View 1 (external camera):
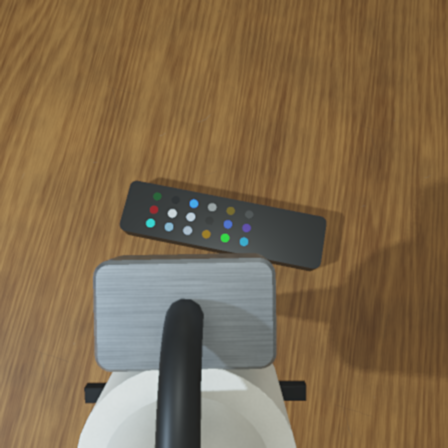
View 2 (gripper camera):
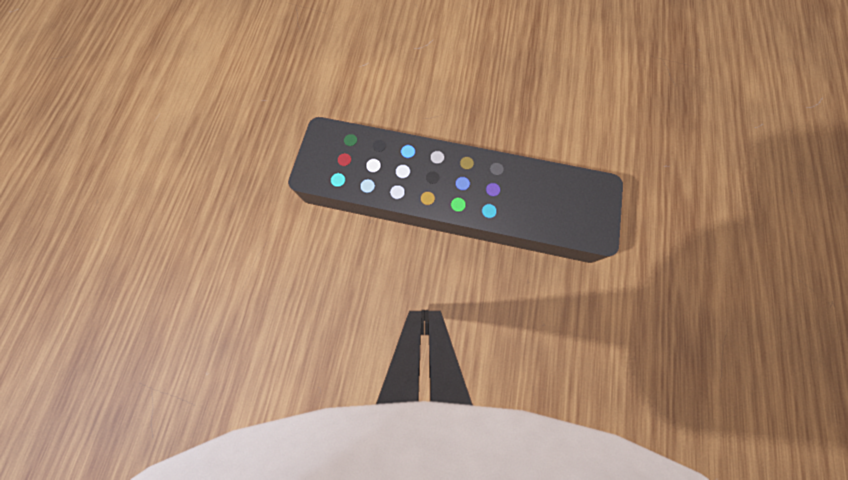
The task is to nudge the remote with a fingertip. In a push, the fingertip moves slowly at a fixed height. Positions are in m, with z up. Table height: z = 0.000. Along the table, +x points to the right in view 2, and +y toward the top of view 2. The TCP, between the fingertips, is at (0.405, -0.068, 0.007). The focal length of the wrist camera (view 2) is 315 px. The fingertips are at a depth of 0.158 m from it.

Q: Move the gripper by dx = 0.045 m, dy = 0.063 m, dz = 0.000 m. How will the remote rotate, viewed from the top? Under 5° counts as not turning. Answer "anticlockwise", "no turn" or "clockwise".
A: anticlockwise
